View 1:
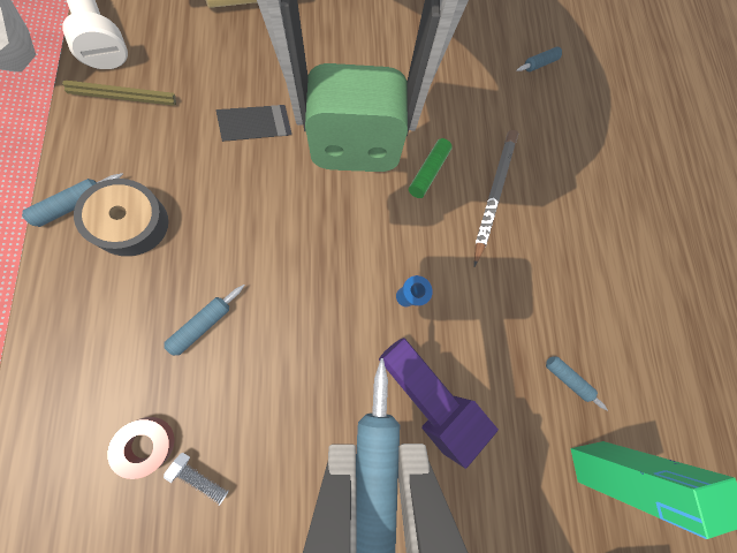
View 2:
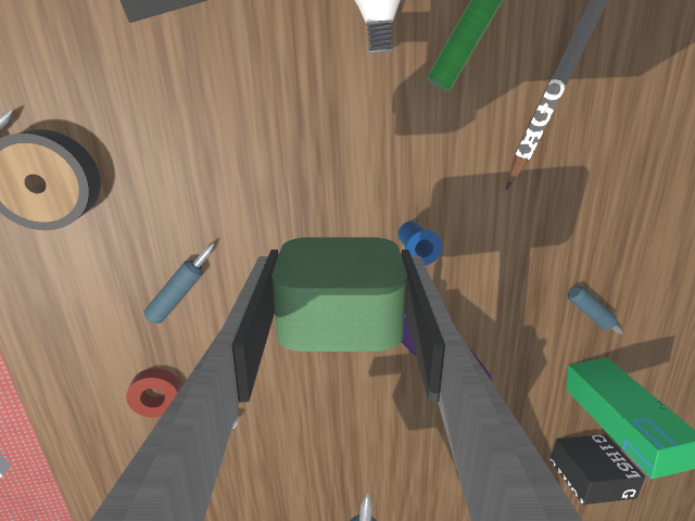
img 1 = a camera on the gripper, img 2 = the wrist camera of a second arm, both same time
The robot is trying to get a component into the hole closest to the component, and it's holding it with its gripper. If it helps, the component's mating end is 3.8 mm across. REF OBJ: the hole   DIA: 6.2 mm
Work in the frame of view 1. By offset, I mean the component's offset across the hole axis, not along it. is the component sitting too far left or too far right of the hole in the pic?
too far right
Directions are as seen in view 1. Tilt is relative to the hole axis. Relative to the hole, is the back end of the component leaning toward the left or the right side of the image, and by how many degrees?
Toward the left side, 3 degrees
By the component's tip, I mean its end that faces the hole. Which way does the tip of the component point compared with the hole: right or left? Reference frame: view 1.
Right
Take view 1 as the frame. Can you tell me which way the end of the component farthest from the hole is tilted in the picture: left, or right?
Left
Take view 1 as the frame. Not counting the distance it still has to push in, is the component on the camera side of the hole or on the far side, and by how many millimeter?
On the camera side, 2 mm.
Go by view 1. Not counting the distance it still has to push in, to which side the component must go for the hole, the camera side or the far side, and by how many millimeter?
To the far side, 2 mm.
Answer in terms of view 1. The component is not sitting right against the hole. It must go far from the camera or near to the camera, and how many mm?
Far from the camera, by 2 mm.
